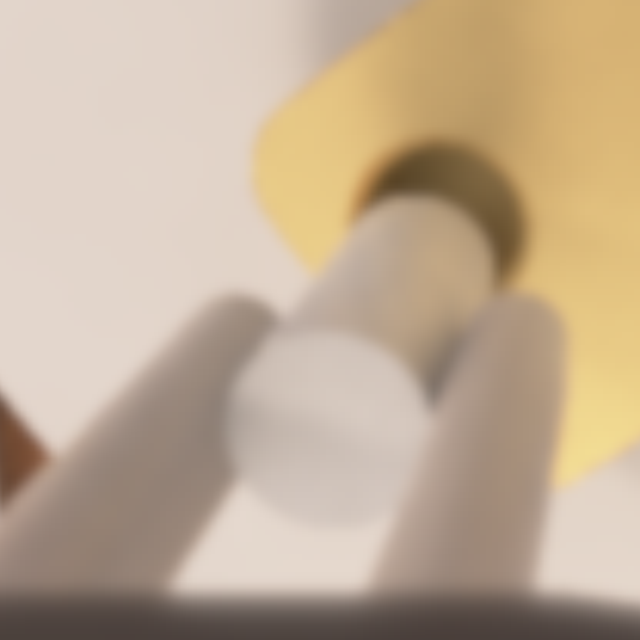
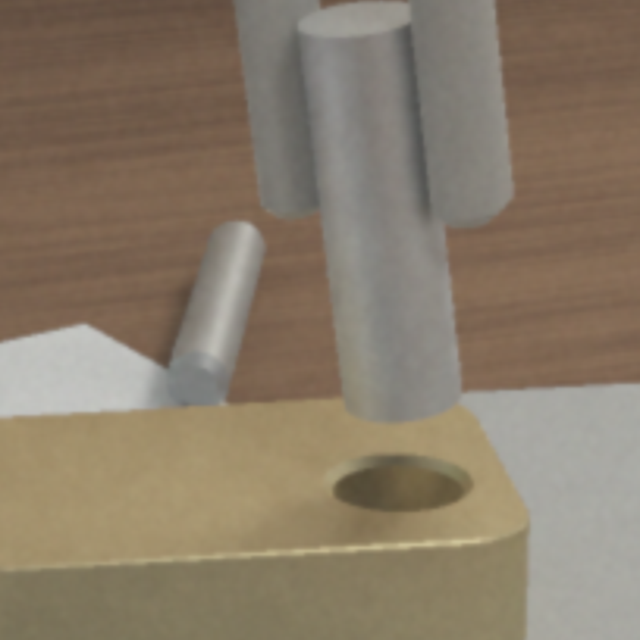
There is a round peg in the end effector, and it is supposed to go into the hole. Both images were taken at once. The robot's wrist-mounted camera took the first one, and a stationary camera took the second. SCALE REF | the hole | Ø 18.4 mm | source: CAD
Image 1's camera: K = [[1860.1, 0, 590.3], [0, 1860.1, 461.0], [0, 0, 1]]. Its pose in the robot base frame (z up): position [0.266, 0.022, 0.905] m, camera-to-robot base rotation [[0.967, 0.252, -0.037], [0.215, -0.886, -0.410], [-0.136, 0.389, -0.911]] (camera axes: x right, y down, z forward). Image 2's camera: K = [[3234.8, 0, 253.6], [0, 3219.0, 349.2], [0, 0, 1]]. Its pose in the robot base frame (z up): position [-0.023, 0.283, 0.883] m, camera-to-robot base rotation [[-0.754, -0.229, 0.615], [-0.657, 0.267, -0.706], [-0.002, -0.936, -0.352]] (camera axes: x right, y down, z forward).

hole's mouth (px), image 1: (440, 228)
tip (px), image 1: (417, 272)
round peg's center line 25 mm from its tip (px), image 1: (383, 333)
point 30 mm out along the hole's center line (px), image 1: (375, 313)
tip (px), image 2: (403, 399)
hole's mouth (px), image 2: (398, 482)
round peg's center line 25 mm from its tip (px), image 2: (383, 231)
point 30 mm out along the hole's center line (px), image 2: (401, 280)
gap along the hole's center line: 12.0 mm
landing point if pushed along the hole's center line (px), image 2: (402, 478)
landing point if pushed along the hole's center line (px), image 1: (440, 240)
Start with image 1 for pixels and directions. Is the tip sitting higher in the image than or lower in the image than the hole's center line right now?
lower
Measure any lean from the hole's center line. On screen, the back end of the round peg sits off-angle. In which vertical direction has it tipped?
Up
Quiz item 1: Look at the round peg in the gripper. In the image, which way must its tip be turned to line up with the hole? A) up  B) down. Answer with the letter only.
A
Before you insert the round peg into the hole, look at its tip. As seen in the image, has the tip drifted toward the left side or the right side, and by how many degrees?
The left side, 6 degrees
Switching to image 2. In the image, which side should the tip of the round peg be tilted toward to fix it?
Left
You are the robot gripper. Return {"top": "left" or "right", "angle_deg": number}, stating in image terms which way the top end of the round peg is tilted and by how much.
{"top": "left", "angle_deg": 7}
